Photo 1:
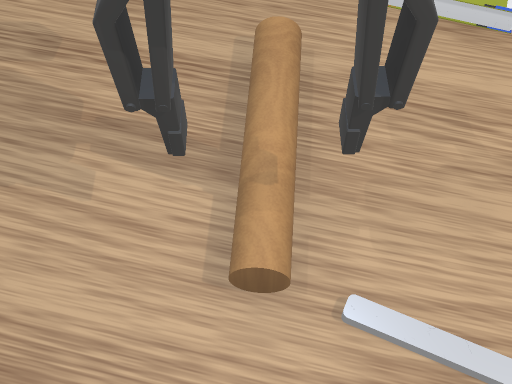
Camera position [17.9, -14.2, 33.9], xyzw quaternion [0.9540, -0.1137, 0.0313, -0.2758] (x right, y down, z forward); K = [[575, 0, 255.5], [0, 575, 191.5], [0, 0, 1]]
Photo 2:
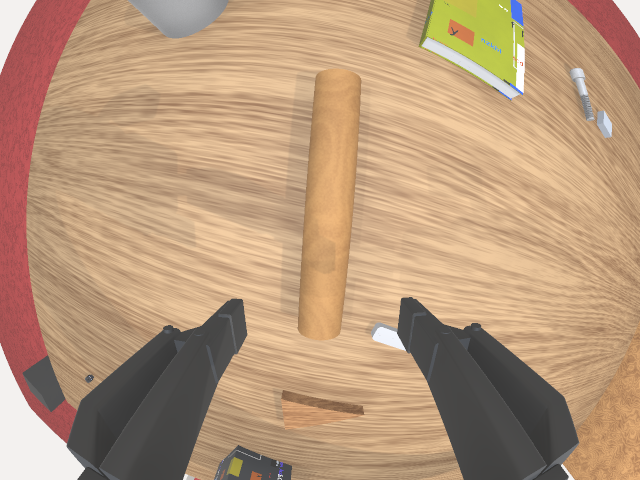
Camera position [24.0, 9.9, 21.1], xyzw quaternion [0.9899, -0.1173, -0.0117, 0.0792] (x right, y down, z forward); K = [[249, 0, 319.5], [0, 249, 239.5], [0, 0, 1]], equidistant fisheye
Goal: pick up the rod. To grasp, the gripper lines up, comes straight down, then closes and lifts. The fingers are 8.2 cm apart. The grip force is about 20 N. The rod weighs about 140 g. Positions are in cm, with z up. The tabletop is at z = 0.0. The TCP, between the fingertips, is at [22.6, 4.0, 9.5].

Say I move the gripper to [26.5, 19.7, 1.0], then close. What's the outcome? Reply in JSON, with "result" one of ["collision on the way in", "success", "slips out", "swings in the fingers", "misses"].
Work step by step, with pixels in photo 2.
Open fingertips: [275, 85] and [371, 85]
Their height above the table: 1.0 cm
Way in: clear.
The fingers overlap it by 2.7 cm from their tips.
Width at the pads: 3.6 cm
Once gripped, the pads press on it head-on.
Weight: about 140 g
Center of mass: [329, 205], 10.4 cm horizontally from the middle of where it's gripped
The pads can hold that.
Answer: {"result": "success"}

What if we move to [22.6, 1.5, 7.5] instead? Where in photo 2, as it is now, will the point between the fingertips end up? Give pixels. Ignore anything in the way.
[331, 338]

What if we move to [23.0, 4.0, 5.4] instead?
[328, 290]
